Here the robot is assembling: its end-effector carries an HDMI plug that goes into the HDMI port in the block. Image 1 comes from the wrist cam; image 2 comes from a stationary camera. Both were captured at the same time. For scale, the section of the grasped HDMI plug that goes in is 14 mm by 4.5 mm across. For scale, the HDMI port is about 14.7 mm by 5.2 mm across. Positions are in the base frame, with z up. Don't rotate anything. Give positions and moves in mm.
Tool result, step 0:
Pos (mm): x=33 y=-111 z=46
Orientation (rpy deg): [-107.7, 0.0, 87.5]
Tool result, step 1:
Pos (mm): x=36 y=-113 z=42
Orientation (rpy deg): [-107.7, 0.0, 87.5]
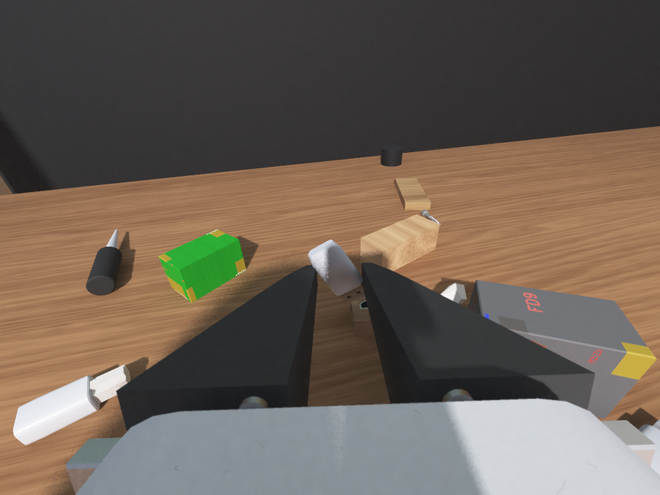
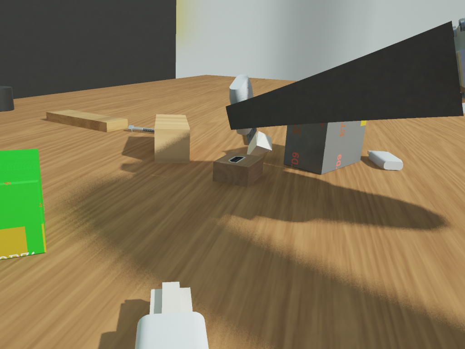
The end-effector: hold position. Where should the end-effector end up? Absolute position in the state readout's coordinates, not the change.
x=36 y=-113 z=42
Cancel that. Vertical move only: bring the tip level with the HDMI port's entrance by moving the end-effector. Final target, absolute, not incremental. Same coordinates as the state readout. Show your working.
Now at x=36 y=-113 z=42
Move by x=0 y=0 z=-18
x: 36 + 0 = 36
y: -113 + 0 = -113
z: 42 - 18 = 24
Answer: x=36 y=-113 z=24
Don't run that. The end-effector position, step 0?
x=33 y=-111 z=46
